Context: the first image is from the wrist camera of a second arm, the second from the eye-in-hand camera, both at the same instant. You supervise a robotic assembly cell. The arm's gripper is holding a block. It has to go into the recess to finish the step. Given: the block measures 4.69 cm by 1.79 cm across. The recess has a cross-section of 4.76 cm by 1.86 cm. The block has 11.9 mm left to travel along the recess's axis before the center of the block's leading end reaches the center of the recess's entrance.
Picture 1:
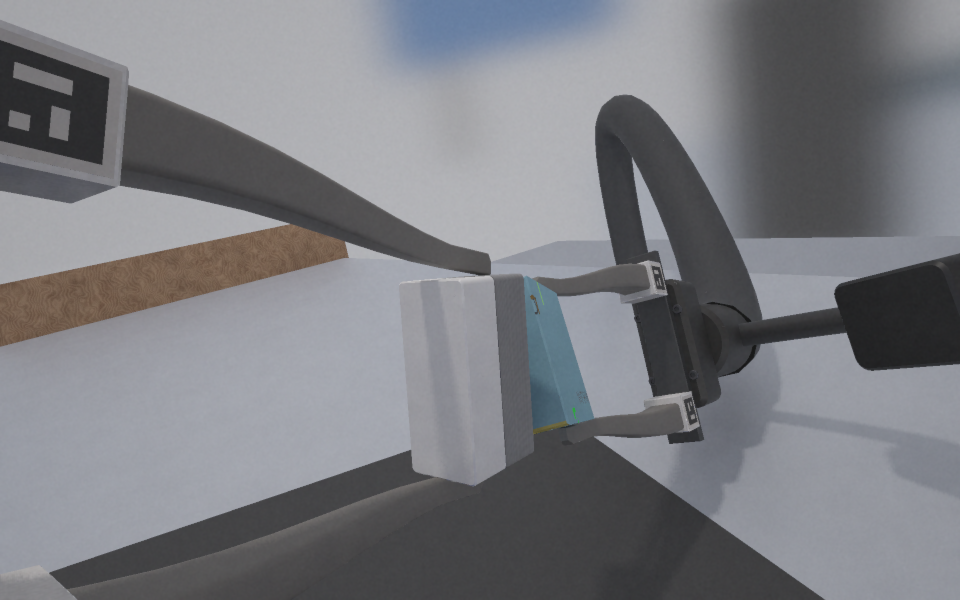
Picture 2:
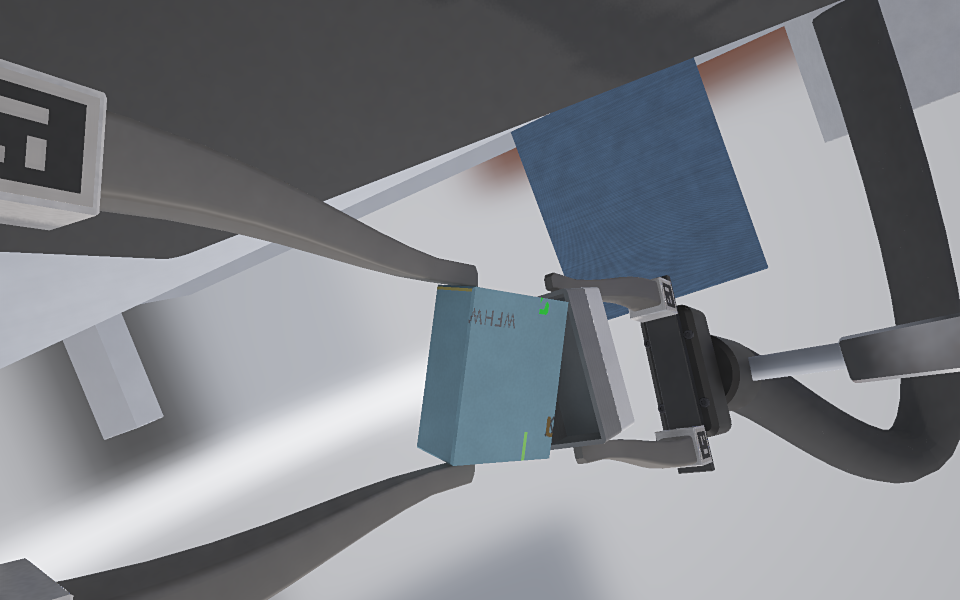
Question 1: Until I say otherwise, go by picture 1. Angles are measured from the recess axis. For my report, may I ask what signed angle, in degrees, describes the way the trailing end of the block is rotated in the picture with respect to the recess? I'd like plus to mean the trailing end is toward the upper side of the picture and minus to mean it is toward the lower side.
-8°
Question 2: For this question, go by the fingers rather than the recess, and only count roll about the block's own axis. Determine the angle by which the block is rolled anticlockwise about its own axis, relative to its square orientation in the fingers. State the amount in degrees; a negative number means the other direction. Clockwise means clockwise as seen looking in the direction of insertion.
-6
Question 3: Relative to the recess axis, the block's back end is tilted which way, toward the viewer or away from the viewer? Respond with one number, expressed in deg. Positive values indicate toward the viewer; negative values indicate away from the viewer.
-18
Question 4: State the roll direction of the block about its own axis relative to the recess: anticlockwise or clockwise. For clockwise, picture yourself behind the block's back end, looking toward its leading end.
clockwise
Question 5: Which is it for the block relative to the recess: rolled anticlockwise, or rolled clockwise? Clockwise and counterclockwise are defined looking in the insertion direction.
clockwise
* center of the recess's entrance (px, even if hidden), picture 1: [497, 362]
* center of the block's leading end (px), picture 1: [519, 356]
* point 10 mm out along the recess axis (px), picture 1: [516, 356]
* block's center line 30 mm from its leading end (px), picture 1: [547, 360]
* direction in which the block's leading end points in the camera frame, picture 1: [-0.40, -0.14, -0.91]
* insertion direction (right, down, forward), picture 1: [-0.61, 0.09, -0.78]
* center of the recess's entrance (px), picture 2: [556, 370]
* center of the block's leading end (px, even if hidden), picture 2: [539, 375]
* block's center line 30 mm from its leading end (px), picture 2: [462, 371]
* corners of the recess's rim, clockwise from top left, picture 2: [516, 307], [563, 293], [601, 438], [550, 445]
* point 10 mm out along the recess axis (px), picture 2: [542, 374]
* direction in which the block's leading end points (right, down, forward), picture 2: [0.79, 0.12, 0.60]
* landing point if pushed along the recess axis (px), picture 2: [556, 369]
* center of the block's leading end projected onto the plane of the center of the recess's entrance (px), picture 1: [497, 362]
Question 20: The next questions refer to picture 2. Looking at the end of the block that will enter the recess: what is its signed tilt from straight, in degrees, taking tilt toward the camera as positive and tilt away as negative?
14°
